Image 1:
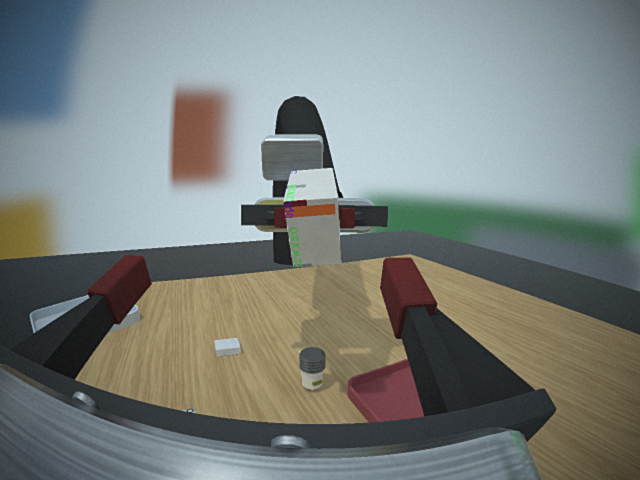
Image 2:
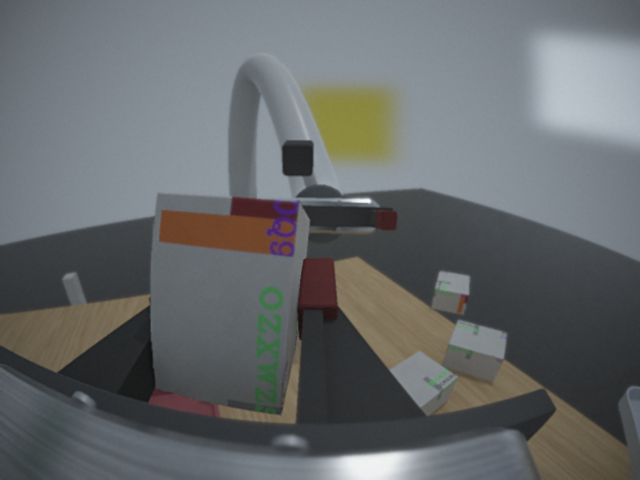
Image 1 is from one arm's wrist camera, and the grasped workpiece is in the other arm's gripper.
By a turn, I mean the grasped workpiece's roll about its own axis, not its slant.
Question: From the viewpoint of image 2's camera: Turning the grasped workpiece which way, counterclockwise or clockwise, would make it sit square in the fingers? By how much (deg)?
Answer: counterclockwise, 6°

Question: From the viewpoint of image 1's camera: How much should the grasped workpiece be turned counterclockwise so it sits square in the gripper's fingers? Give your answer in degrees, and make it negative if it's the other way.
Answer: -6

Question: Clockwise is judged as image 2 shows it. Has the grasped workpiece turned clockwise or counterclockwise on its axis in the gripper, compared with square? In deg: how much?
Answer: clockwise, 6°
